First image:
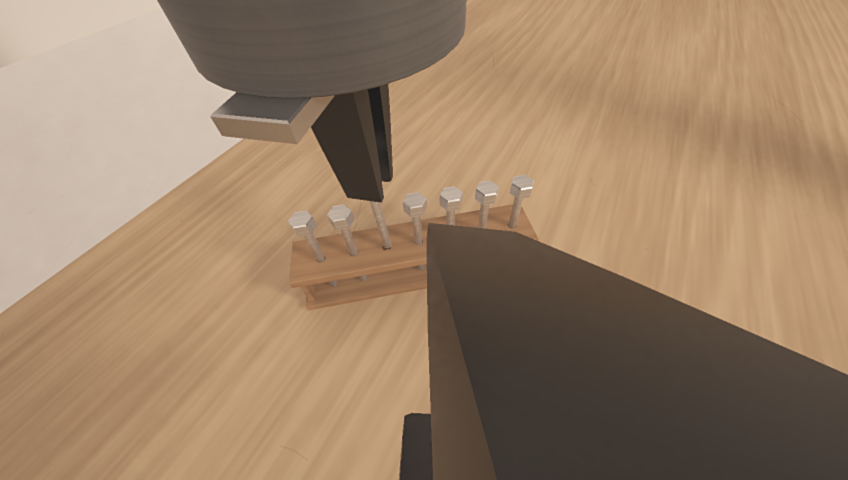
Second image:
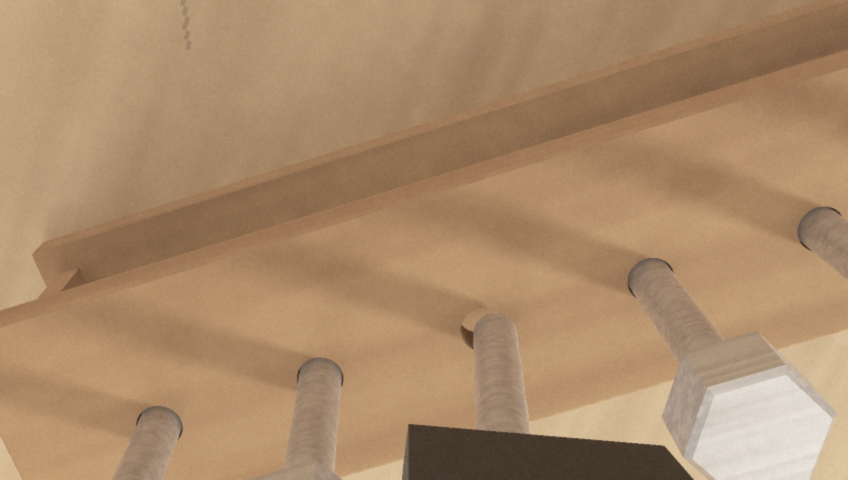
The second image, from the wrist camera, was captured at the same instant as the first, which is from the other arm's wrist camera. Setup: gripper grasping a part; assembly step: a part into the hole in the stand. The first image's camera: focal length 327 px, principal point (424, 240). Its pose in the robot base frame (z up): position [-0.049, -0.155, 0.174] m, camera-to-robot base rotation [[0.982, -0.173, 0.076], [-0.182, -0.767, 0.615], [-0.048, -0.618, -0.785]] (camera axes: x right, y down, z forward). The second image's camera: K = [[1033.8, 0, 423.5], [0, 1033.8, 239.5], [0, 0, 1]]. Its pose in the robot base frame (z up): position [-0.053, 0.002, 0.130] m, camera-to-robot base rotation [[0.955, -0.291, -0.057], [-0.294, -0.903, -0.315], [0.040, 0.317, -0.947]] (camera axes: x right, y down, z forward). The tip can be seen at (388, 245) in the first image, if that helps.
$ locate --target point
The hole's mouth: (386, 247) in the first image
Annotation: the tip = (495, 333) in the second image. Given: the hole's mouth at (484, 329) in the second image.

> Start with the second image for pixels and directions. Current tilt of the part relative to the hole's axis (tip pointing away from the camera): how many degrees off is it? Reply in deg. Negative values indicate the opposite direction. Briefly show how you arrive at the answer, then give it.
If it were straight, the part would be seen about 24° from end-on
It's seen about 21° from end-on
Its back end leans 24 - 21 = 3° closer to the camera, so its tip points farther from the camera
Final answer: 3
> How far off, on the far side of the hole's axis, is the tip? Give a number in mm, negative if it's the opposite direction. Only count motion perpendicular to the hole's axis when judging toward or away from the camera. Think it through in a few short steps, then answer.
The second image: tip at (495, 333), hole at (484, 329)
The first image: tip at (388, 245), hole at (386, 247)
Let g be the gap along the axis, d the offset away from the second image's camera, and s the offset to the right in the second image
s ≈ 1.0 mm
In the second image it looks 0.6 mm out along the axis: 0.41 g + 0.91 d - 0.01 s = 0.6
In the first image it looks 1.0 mm out along the axis: 0.62 g - 0.78 d - 0.09 s = 1.0
Solving: g = 1.7 mm, d = -0.1 mm
Final answer: -0.1
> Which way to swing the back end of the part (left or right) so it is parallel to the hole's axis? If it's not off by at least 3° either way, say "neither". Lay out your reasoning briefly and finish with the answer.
Tip at (495, 333)
20 mm back along its center line: (502, 419)
If it were straight, that would be at (519, 428)
The difference has a component of 14.9 px left
At about 11.82 px/mm, that's 14.9 / 11.82 = 1.3 mm
Its back end leans asin(1.3 / 20) = 4° that way, so its tip points right
Final answer: Right
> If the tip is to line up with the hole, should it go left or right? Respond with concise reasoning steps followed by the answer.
Tip at (495, 333), hole at (484, 329)
Gap along the axis ≈ 1.7 mm
Pushed straight in, it lands at (493, 327)
Its miss has a component of 9.7 px right
Scale that way ≈ 9.56 px/mm
Offset = 9.7 / 9.56 = 1.0 mm
Final answer: Left
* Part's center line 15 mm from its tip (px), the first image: (382, 226)
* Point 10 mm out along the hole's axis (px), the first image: (384, 236)
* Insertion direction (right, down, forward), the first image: [0.05, 0.62, 0.78]
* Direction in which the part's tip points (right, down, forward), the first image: [0.12, 0.66, 0.75]
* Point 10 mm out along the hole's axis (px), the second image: (494, 371)
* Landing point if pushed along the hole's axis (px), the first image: (388, 247)
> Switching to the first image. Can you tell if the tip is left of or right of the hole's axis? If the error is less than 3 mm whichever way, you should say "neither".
neither
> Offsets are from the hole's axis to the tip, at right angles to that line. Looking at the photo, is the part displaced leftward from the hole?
No
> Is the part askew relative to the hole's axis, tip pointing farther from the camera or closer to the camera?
Closer
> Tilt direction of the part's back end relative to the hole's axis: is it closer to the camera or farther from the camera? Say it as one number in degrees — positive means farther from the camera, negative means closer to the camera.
4
